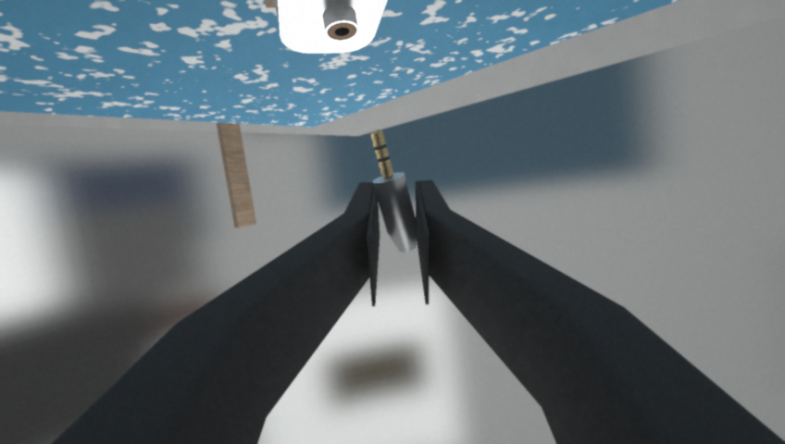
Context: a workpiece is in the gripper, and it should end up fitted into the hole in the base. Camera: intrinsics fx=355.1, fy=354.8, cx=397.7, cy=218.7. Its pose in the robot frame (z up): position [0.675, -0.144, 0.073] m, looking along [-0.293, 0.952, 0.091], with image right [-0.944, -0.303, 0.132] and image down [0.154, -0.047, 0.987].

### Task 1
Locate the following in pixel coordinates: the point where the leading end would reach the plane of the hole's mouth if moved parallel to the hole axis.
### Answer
[359, 39]
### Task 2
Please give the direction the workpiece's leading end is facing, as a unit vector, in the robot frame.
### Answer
[0.19, -0.20, -0.96]
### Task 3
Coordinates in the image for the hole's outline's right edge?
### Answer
[349, 30]
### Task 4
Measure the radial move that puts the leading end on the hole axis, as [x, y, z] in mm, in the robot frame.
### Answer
[5.6, -3.6, -0.5]
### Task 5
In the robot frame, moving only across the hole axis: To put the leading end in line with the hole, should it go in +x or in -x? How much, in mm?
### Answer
+x, 5.6 mm
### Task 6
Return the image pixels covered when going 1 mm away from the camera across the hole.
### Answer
2.2
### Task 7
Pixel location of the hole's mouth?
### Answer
[342, 31]
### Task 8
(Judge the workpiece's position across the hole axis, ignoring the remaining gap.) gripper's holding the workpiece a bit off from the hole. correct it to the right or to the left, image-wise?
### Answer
to the left
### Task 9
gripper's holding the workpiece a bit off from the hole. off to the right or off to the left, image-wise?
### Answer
to the right
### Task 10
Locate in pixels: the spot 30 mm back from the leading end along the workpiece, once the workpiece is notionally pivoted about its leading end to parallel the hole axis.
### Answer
[394, 235]
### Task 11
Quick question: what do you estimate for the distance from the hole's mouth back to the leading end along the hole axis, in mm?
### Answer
26.9 mm
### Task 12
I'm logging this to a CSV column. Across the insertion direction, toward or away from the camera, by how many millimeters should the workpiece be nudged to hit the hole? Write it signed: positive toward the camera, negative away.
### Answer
4.9
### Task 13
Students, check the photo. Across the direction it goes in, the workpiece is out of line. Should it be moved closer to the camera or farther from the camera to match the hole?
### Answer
Closer
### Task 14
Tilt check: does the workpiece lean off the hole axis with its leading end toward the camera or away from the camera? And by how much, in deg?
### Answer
Toward, 22°
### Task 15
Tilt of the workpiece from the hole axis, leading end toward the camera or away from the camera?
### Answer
Toward
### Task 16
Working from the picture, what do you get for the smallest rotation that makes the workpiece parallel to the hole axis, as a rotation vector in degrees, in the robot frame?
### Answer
[19, 11, 2]
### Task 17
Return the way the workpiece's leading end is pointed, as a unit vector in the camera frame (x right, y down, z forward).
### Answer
[-0.24, -0.91, -0.33]
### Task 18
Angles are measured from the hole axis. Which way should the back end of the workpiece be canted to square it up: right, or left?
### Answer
It should be canted left.
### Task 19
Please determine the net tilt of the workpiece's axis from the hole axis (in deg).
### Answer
22°
